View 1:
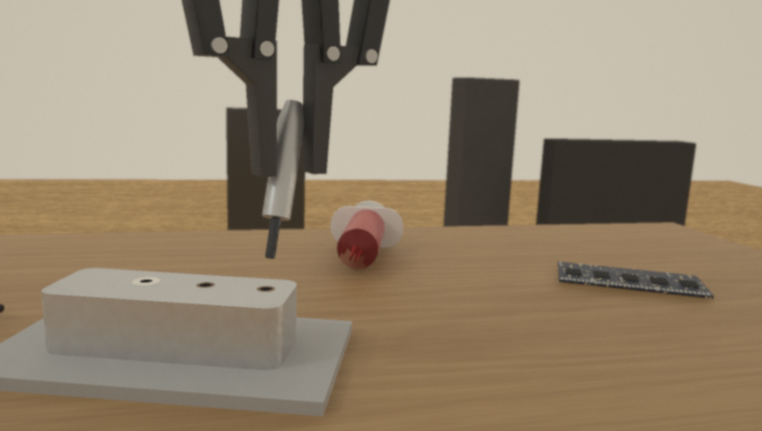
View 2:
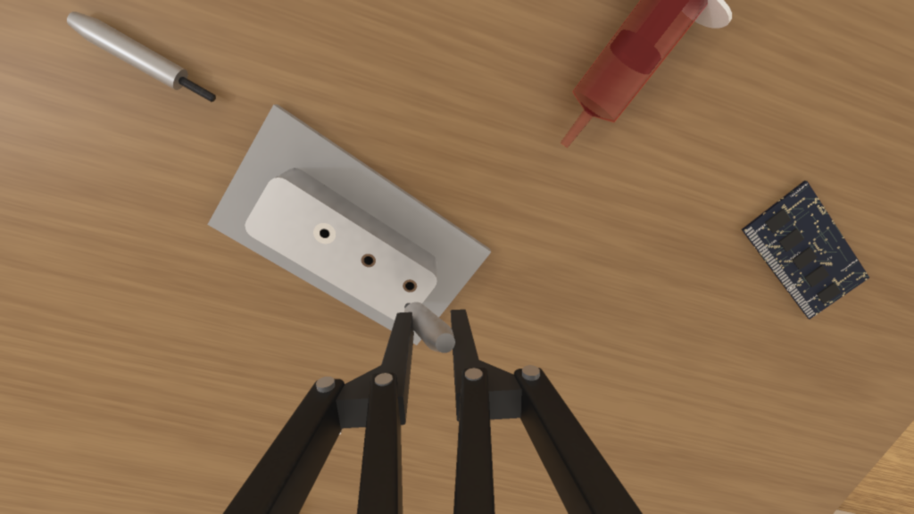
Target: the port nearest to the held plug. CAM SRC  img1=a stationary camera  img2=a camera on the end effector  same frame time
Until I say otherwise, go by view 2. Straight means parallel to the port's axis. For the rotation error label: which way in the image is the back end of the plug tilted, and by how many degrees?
Right, 13°
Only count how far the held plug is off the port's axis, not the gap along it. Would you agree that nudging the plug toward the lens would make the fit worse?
No
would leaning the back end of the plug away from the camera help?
yes
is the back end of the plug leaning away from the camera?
no
